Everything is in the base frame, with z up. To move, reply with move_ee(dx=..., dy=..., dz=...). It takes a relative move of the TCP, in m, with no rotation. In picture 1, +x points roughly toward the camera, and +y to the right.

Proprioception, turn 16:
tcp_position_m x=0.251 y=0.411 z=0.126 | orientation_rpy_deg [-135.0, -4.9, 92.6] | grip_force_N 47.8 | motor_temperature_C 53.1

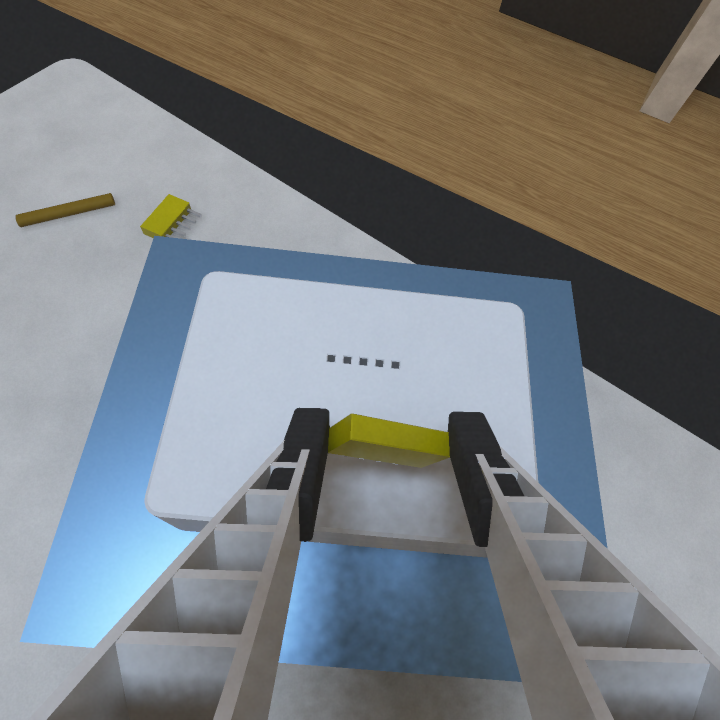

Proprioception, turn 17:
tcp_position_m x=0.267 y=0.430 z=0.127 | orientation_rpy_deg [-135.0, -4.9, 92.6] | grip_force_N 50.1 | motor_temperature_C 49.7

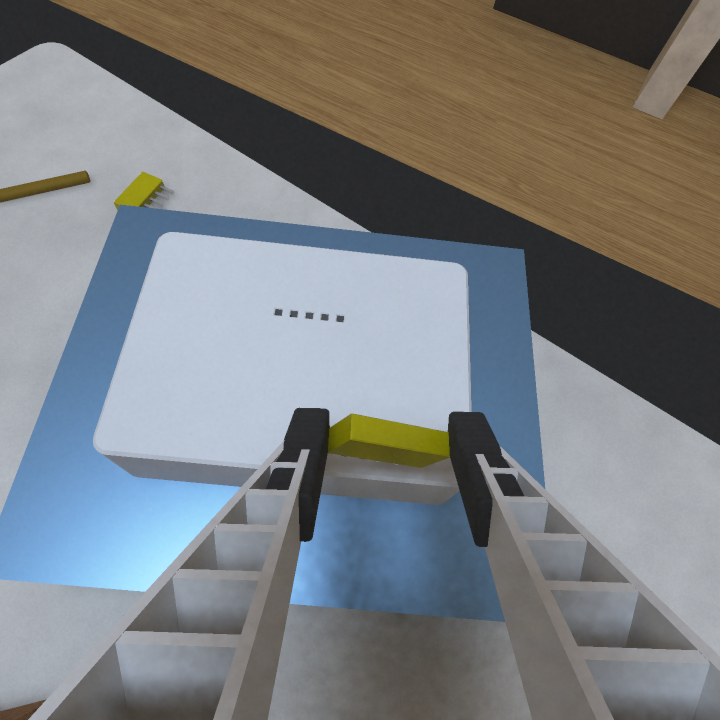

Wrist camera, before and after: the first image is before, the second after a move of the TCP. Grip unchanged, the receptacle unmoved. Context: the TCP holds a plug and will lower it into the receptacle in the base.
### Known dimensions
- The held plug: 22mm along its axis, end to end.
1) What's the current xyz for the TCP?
x=0.267 y=0.430 z=0.127
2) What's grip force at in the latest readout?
50.1 N
